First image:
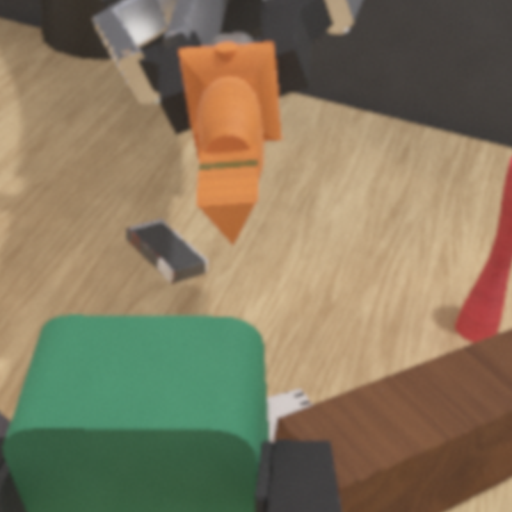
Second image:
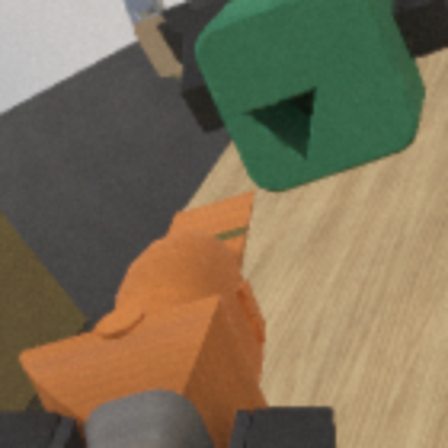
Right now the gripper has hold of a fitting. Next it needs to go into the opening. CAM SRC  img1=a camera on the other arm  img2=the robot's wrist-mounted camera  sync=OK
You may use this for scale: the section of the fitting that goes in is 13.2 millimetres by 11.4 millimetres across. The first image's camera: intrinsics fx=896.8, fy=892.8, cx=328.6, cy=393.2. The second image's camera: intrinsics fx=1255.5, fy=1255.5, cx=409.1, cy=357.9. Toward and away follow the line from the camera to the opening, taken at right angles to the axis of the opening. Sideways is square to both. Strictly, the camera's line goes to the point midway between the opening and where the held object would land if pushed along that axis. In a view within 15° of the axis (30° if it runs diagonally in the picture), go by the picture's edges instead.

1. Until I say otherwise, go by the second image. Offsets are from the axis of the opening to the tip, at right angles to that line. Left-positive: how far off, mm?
1.6 mm
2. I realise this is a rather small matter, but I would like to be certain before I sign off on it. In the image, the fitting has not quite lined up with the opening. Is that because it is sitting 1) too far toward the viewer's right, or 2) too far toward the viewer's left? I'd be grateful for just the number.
2
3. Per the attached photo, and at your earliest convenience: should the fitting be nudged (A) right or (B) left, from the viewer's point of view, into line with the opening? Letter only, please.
A
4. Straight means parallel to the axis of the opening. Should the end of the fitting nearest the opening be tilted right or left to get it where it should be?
right
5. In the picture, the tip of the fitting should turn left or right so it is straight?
right
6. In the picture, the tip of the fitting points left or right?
left
